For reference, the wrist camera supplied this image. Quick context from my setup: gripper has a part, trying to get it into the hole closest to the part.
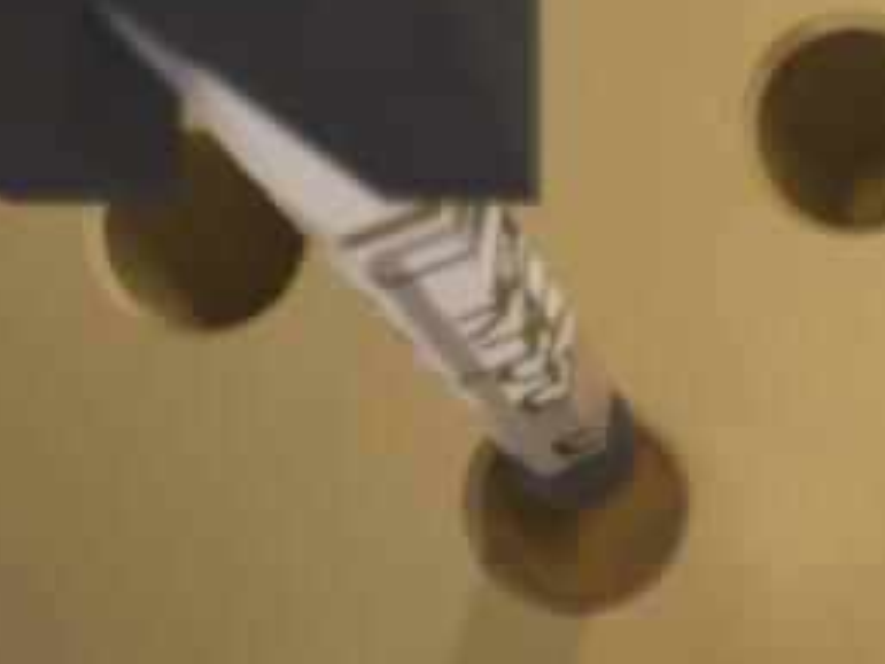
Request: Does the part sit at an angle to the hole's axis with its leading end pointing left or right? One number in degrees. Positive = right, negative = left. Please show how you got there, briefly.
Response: Leading end at (577, 447)
30 mm back along its center line: (470, 303)
If it were straight, that would be at (395, 302)
The difference has a component of 72.3 px right
At about 18.23 px/mm, that's 72.3 / 18.23 = 4.0 mm
Its back end leans asin(4.0 / 30) = 8° that way, so its leading end points left
Answer: -8

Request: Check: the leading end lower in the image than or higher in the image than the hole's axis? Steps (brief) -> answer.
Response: Leading end at (577, 447), hole at (576, 501)
Gap along the axis ≈ 0.6 mm
Pushed straight in, it lands at (580, 449)
Its miss has a component of 51.8 px toward the top of the picture
Scale that way ≈ 14.26 px/mm
Offset = 51.8 / 14.26 = 3.6 mm
Answer: Higher

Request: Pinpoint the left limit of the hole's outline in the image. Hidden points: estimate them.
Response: (475, 501)

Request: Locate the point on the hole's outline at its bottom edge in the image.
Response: (576, 602)

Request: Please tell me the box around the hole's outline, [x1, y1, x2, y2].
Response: [475, 400, 677, 602]

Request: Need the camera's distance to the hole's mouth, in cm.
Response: 15.1 cm

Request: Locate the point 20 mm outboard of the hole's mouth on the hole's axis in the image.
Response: (466, 422)
